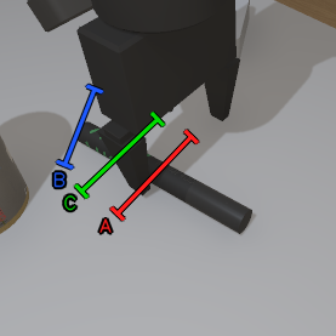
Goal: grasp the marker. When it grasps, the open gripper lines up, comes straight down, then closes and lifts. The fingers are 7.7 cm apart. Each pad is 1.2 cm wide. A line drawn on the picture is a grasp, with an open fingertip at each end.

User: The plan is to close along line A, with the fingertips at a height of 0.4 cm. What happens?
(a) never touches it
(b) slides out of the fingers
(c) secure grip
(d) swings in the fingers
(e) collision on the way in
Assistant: c
